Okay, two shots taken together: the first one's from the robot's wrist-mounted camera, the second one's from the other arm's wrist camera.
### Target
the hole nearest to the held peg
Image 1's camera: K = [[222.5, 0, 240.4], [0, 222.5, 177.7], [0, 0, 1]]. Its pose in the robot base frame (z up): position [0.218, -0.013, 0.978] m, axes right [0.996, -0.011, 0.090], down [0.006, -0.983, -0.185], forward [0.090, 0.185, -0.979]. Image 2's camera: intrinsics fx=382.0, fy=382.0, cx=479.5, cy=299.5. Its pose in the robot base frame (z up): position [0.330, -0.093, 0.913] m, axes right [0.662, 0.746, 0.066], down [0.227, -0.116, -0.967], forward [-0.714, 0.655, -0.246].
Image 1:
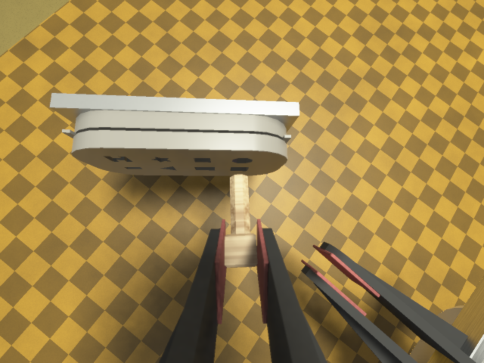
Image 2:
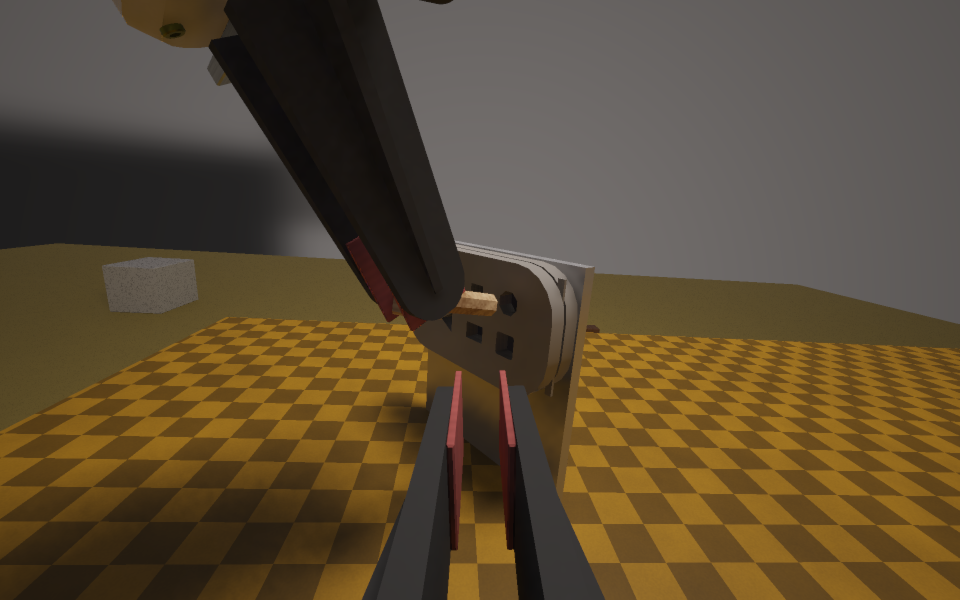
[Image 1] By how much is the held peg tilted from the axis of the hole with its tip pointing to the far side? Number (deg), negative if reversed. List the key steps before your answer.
If it were straight, the held peg would be seen about 79° from end-on
It's seen about 67° from end-on
Its rear end leans 79 - 67 = 12° to the near side, so its tip points to the far side
So: 12

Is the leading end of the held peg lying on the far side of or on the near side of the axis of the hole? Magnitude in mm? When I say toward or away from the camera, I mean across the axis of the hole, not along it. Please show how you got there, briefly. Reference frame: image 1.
Image 1: tip at [238, 177], hole at [242, 160]
Image 2: tip at [490, 305], hole at [507, 303]
Let g be the gap along the axis, d the offset away from image 1's camera, and s the offset to the right in image 1
s ≈ -1.7 mm
In image 1 it looks 7.9 mm out along the axis: 0.97 g + 0.26 d = 7.9
In image 2 it looks -0.6 mm across the axis (down is positive): 0.96 d + 0.27 s = -0.6
Solving: g = 8.2 mm, d = -0.1 mm
So: 0.1 mm to the near side

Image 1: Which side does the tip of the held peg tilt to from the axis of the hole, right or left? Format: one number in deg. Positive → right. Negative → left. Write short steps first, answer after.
Tip at [238, 177]
30 mm back along its center line: [241, 242]
If it were straight, that would be at [239, 242]
The difference has a component of 1.8 px right
At about 2.28 px/mm, that's 1.8 / 2.28 = 0.8 mm
Its rear end leans asin(0.8 / 30) = 2° that way, so its tip points left
So: -2

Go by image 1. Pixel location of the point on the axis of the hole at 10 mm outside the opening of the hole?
[242, 181]

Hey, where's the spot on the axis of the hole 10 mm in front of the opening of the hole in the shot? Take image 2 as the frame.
[489, 306]

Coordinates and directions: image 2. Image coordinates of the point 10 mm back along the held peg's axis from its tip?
[471, 303]

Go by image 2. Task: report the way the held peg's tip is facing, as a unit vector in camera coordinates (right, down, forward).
[0.71, 0.08, 0.70]

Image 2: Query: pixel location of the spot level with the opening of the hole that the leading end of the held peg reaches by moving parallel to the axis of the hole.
[504, 302]

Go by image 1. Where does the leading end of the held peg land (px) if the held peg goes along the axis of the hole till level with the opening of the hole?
[238, 160]
